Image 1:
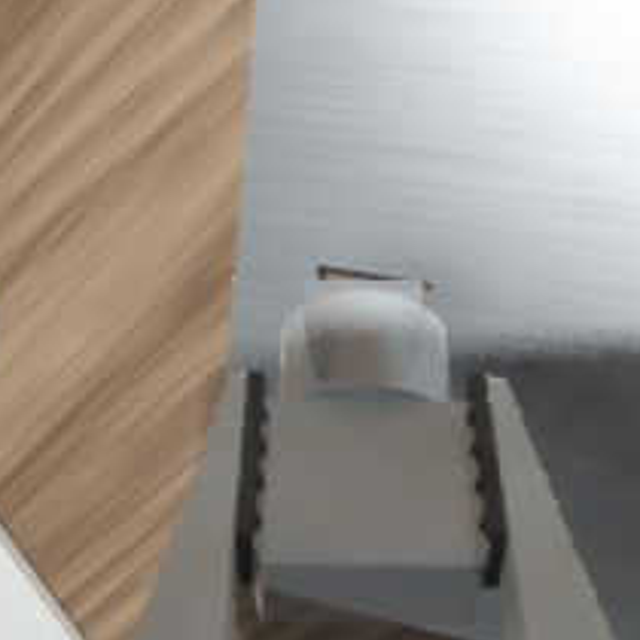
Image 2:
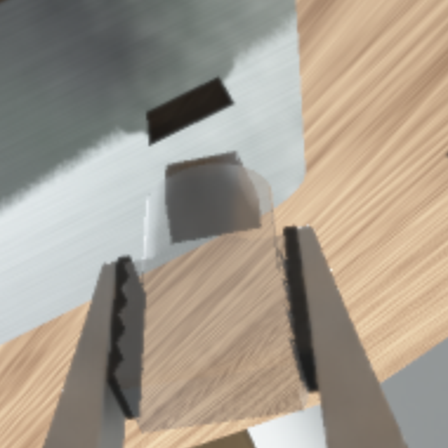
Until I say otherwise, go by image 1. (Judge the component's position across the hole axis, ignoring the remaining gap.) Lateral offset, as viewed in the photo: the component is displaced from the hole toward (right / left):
Right
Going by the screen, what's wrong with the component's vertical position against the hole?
It's high
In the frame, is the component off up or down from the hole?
up
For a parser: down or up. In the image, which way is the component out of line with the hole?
up
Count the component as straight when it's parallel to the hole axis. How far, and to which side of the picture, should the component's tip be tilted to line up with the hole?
16.1° to the right
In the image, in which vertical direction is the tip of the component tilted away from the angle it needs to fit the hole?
Up
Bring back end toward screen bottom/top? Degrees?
Toward screen top, 28.8°
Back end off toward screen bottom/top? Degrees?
Toward screen bottom, 28.8°
